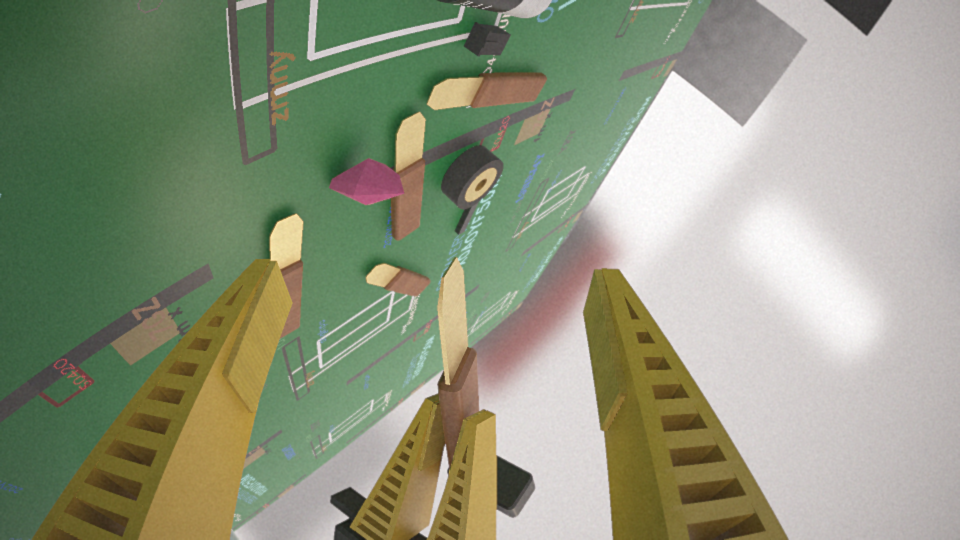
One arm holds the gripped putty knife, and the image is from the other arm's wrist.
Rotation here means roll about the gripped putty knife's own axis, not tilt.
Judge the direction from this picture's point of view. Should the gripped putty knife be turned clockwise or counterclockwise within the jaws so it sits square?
Clockwise
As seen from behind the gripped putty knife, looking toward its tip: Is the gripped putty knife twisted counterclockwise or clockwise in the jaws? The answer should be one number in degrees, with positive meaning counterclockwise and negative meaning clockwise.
-18
